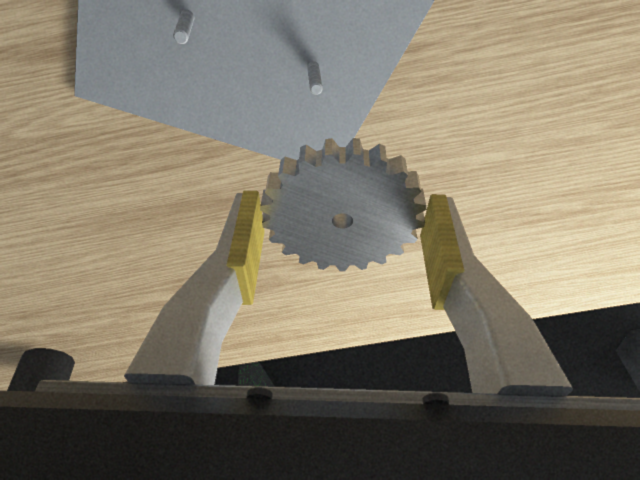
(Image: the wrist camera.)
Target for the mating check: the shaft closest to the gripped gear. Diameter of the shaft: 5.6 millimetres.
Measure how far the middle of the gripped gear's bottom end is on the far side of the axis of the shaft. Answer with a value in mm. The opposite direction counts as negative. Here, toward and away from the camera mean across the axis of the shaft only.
3.0

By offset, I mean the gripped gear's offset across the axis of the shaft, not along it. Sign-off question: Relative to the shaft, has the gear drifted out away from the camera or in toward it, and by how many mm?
Out away from the camera, 3.0 mm

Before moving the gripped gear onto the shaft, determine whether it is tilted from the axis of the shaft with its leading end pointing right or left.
Right

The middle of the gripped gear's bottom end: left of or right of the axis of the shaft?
Right

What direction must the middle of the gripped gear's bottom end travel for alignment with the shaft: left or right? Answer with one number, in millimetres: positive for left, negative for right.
3.2
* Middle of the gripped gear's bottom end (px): [342, 204]
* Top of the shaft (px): [316, 89]
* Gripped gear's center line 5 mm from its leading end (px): [342, 215]
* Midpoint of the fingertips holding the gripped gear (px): [343, 213]
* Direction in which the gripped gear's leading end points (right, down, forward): [0.03, -0.75, 0.66]
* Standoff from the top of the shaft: 71.0 mm
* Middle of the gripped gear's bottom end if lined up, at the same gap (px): [331, 199]
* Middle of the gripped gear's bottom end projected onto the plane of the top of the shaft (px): [324, 94]
